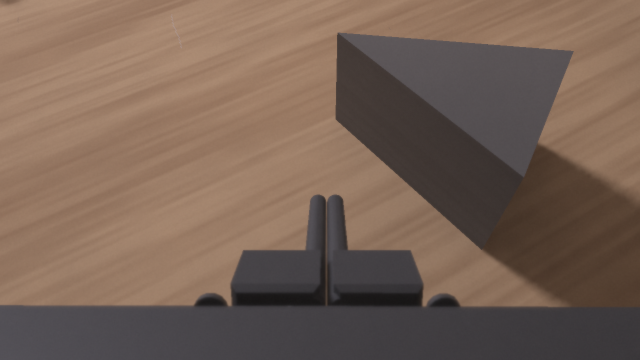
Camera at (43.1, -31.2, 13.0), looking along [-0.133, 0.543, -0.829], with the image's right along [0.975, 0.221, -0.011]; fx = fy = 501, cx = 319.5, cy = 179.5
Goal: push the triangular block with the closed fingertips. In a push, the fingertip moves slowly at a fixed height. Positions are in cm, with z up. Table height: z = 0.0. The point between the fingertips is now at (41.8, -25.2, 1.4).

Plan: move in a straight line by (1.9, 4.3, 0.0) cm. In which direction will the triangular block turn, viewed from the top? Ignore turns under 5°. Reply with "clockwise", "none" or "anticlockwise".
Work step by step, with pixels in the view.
The push goes from (326, 232) to (417, 120).
In the view, it goes mostly up.
The center of mass is at (458, 127). Projected to the push's height, it's at (455, 136).
The push's line passes left of the center of mass.
Pushing up, left of the center of mass, turns it clockwise.
Answer: clockwise

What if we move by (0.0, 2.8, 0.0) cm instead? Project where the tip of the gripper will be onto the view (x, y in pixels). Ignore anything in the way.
(347, 148)
